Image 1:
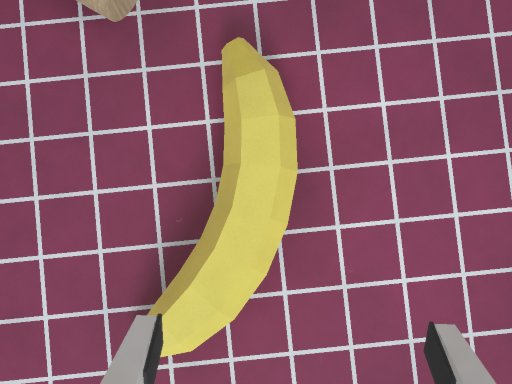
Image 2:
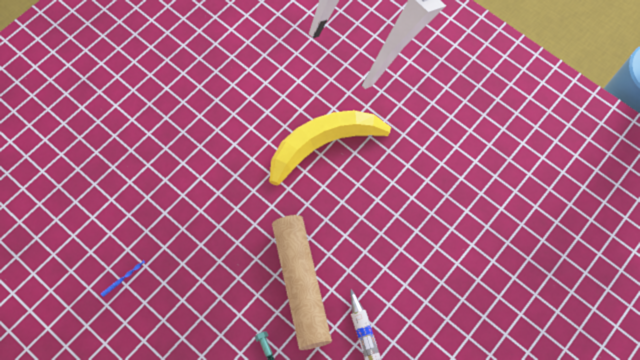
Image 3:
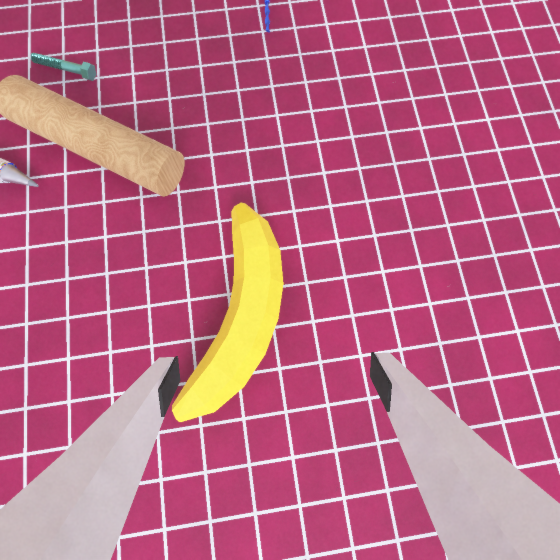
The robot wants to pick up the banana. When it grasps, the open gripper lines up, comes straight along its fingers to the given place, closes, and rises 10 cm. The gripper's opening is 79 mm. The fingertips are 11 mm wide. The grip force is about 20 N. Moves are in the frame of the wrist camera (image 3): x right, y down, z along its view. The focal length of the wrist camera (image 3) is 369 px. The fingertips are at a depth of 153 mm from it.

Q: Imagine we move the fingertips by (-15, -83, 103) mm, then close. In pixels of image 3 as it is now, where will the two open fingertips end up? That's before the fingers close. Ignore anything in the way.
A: (198, 212) and (312, 210)

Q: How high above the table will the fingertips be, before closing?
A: 36 mm

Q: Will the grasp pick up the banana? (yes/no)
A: no

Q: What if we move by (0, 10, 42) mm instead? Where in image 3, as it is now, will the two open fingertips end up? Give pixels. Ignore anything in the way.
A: (201, 368) and (350, 365)

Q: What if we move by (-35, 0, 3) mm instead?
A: (98, 366) and (286, 362)

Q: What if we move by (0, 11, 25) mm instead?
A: (193, 378) and (357, 375)

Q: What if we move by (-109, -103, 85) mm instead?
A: (45, 176) and (169, 174)

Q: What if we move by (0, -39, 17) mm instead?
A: (189, 273) and (361, 270)

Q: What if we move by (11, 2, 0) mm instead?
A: (206, 373) and (396, 368)

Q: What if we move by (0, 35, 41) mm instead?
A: (200, 415) and (351, 411)
